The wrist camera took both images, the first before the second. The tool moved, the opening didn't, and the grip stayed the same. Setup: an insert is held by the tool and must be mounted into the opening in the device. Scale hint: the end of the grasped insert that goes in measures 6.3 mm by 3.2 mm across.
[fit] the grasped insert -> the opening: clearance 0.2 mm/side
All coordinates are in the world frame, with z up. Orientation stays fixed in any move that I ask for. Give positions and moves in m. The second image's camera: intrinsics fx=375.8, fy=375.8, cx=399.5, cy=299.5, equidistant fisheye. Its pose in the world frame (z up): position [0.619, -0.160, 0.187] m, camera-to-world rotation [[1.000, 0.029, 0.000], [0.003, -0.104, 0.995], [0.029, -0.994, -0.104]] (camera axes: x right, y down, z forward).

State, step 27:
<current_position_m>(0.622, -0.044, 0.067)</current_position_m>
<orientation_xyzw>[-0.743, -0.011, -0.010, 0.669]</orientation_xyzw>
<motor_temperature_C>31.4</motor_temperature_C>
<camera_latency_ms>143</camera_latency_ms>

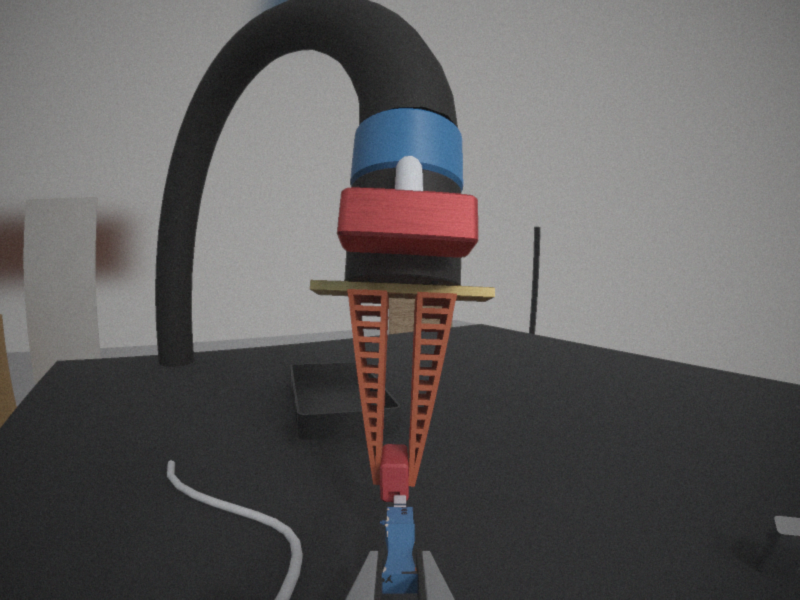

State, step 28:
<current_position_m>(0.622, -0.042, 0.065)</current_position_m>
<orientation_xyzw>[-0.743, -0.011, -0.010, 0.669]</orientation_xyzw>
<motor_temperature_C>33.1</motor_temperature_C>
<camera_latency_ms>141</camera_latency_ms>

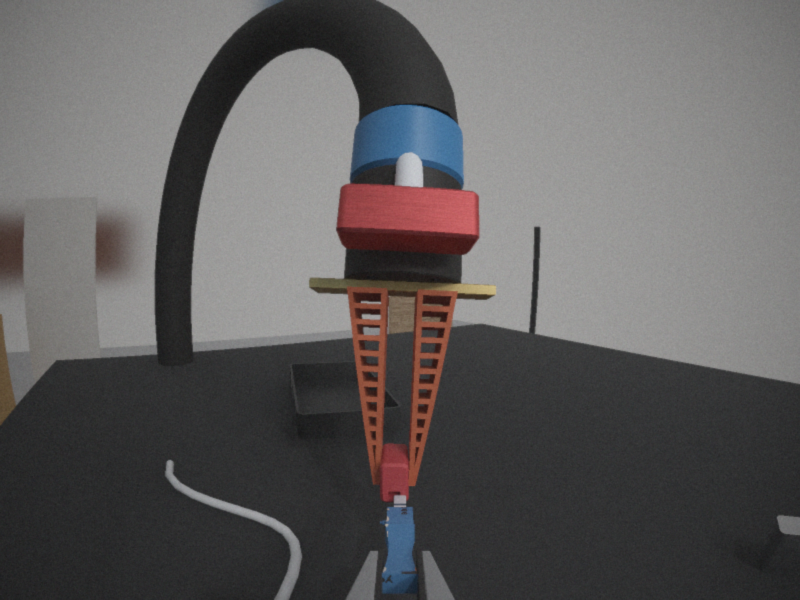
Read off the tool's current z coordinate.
0.065
